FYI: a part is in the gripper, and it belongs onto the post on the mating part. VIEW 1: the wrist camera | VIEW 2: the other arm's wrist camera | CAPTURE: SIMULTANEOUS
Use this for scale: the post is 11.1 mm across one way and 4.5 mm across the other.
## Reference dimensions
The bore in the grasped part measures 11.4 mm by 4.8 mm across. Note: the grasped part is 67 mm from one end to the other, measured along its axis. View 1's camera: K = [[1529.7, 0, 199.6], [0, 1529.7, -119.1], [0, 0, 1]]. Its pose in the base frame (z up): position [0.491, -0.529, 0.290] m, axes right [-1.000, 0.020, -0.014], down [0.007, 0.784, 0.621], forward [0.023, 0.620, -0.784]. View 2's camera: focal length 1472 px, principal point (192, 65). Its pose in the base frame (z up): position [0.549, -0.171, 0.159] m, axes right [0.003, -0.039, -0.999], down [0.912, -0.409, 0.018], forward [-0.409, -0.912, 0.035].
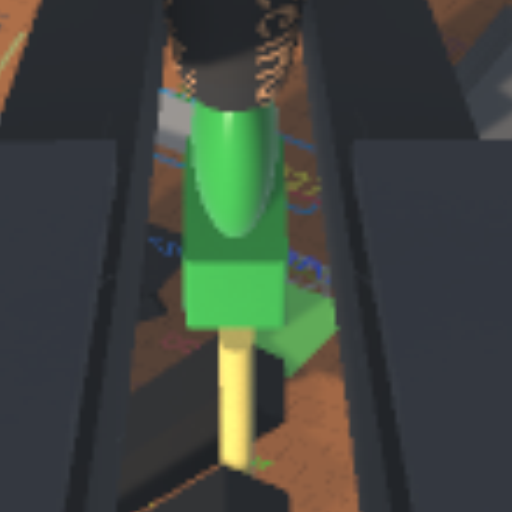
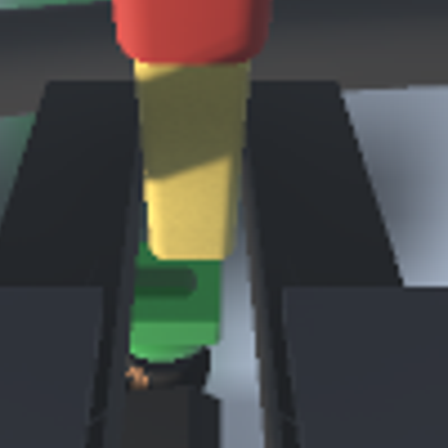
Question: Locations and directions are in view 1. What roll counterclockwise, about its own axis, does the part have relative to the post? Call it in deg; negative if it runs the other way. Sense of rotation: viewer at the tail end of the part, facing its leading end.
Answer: 0
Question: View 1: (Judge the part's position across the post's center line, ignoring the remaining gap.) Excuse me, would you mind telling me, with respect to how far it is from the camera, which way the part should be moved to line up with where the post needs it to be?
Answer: Farther from the camera
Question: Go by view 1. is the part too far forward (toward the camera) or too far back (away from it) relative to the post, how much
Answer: too far forward, 5.0 mm
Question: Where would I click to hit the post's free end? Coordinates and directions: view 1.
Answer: (235, 315)
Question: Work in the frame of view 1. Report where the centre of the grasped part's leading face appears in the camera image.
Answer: (235, 264)
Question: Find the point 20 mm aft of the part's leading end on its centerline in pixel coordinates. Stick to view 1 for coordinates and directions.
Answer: (234, 159)
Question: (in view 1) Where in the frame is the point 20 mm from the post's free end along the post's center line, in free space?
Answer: (235, 223)
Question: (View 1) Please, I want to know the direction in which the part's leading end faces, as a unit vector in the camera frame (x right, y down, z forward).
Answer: [0.02, 0.76, 0.65]
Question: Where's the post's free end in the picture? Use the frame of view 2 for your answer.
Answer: (192, 243)
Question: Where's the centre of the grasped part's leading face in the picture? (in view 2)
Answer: (157, 281)
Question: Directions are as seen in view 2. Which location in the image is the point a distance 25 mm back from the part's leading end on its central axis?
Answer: (161, 325)
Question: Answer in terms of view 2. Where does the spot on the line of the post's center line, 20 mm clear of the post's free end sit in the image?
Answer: (192, 284)
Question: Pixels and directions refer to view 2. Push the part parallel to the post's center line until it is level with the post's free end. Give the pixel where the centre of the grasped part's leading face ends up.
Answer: (154, 243)
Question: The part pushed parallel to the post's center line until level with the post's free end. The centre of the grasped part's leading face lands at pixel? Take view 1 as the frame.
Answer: (236, 349)
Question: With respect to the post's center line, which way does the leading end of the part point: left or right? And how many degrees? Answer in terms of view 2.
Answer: 0°
